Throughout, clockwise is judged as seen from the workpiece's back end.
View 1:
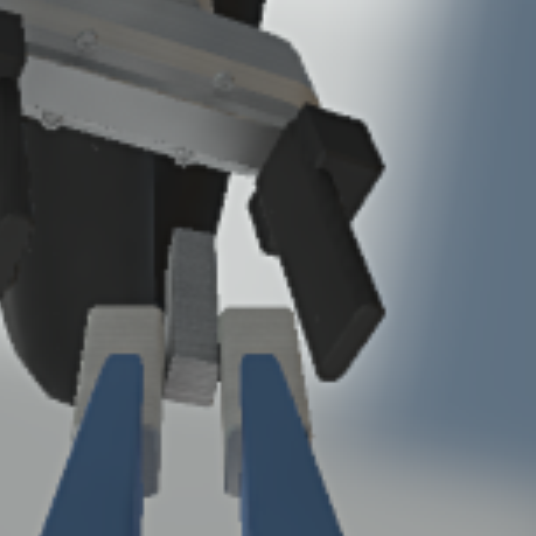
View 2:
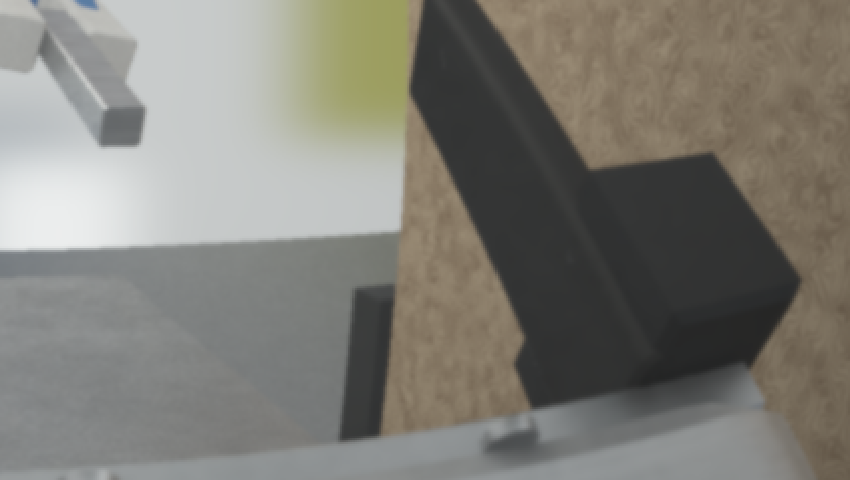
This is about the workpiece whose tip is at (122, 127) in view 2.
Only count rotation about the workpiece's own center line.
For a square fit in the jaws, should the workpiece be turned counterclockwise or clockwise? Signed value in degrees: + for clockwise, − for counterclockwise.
-11
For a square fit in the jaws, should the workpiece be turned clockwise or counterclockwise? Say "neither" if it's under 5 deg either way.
counterclockwise
